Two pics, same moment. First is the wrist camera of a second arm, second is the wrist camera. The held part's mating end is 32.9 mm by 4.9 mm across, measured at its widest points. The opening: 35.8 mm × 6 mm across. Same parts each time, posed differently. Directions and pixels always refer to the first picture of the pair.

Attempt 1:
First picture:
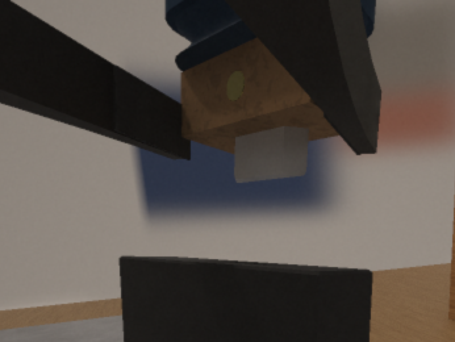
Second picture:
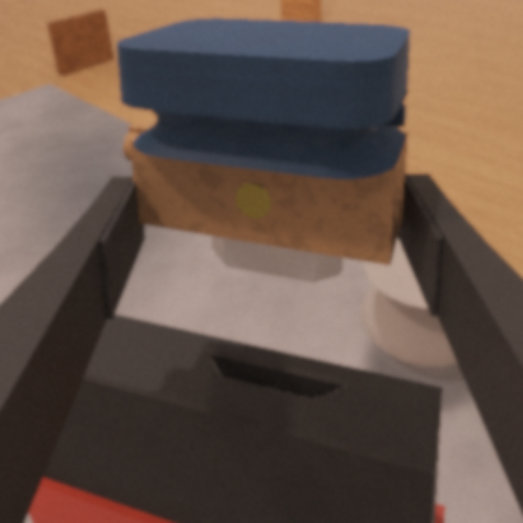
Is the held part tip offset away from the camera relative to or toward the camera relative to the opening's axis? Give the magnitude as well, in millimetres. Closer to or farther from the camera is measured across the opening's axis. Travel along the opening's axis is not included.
Away, 2.6 mm
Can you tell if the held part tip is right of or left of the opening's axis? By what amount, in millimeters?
Right, 3.0 mm
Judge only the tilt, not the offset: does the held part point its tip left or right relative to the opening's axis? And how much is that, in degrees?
Left, 2.2°
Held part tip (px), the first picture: (262, 178)
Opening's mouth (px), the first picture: (252, 263)
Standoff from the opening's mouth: 27.0 mm

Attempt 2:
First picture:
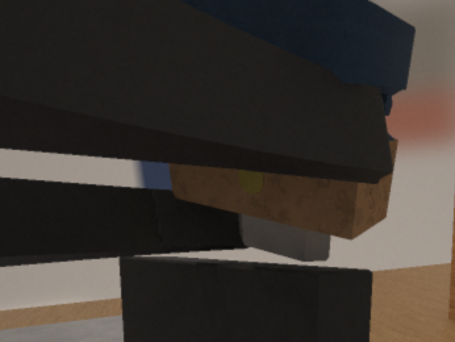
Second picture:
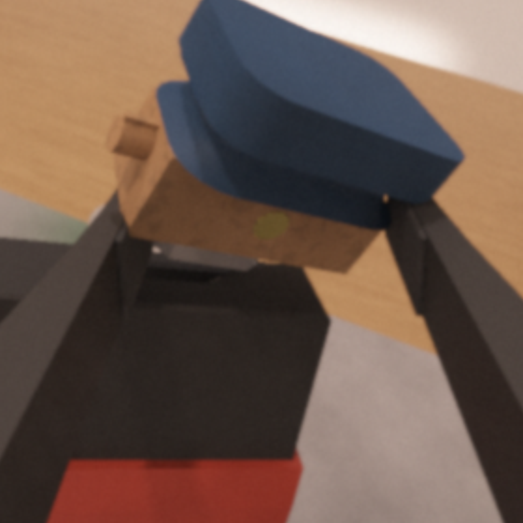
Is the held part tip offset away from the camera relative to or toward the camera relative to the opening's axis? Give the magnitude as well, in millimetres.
Toward, 7.9 mm
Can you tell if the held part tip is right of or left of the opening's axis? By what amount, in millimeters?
Right, 7.6 mm
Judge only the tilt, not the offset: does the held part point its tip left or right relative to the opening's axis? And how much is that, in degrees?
Right, 1.0°
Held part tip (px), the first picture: (277, 251)
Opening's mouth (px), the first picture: (252, 263)
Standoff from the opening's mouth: 4.2 mm

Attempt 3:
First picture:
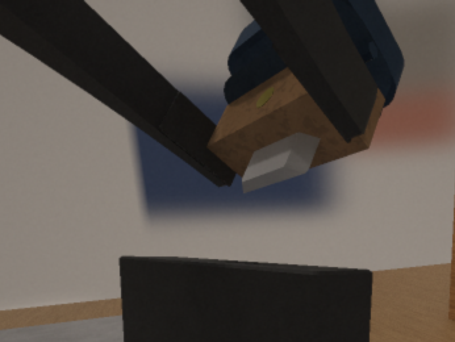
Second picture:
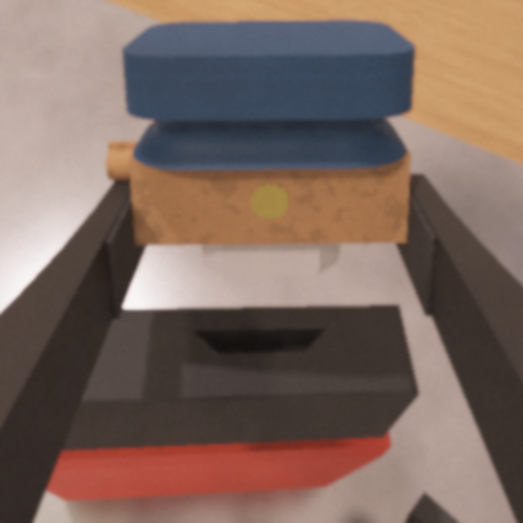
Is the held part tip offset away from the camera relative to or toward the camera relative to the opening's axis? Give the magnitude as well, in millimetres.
Away, 3.8 mm
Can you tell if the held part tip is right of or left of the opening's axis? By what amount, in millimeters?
Right, 4.3 mm
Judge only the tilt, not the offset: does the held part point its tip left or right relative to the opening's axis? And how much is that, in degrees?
Left, 19.7°
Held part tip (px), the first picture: (266, 179)
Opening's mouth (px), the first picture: (252, 263)
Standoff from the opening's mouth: 26.8 mm

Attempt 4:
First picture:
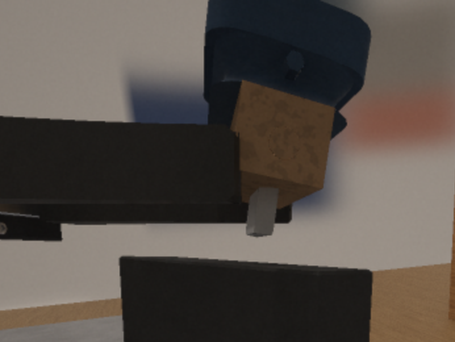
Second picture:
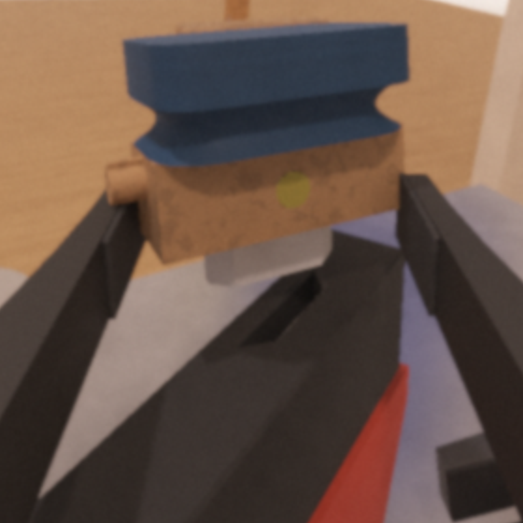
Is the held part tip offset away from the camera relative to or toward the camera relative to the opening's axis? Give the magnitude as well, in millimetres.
Away, 2.9 mm
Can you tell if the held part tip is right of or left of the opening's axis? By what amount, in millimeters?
Right, 1.1 mm
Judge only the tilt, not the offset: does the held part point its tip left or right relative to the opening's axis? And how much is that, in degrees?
Left, 7.3°
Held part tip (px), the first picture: (256, 235)
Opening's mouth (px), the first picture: (252, 263)
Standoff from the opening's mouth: 9.0 mm

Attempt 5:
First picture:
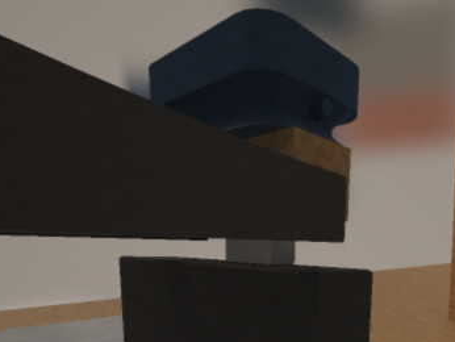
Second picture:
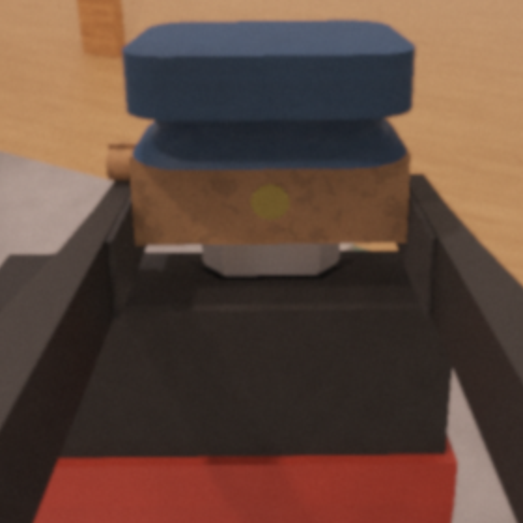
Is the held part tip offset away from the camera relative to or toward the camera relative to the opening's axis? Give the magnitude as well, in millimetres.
0.0 mm
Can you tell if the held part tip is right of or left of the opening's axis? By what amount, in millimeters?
0.0 mm
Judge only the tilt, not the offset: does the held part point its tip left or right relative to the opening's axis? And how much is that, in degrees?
0.0°
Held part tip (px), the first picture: (252, 262)
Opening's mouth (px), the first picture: (252, 263)
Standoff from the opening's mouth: 0.1 mm

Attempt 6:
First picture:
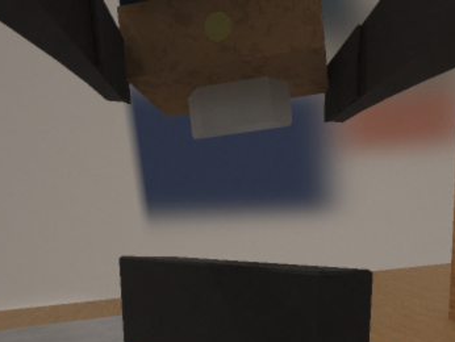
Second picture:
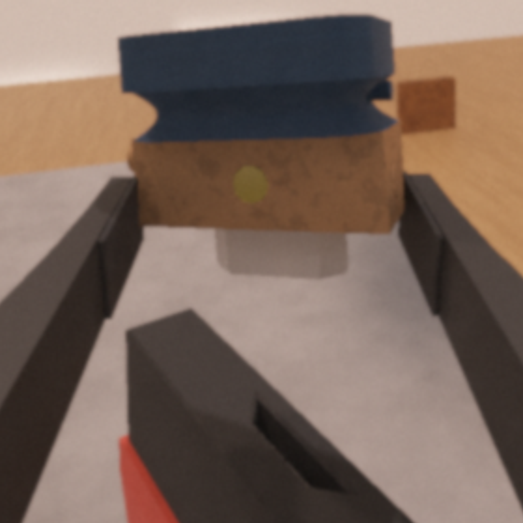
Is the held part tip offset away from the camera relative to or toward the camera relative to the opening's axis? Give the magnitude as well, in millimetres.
Away, 3.4 mm
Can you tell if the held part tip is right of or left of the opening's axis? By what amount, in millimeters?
Left, 4.0 mm
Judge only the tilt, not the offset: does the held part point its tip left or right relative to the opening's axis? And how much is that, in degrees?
Right, 5.7°
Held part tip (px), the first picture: (239, 129)
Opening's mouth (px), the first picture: (252, 263)
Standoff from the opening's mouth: 41.1 mm
